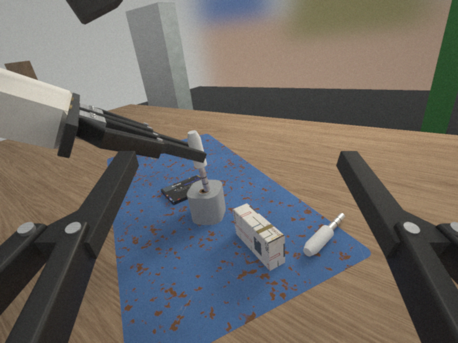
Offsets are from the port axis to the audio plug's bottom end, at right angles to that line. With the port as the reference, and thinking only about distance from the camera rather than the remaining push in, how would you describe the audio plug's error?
Closer to the camera than the target
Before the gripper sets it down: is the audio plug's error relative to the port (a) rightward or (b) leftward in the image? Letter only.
a
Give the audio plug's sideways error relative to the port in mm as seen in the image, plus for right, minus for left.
+3 mm
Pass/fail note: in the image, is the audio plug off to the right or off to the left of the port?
Off to the right
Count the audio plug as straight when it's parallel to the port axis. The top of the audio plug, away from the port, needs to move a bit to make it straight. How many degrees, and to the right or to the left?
4° to the right
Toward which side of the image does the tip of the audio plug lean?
Right
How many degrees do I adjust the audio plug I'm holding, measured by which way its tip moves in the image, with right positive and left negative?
-4°
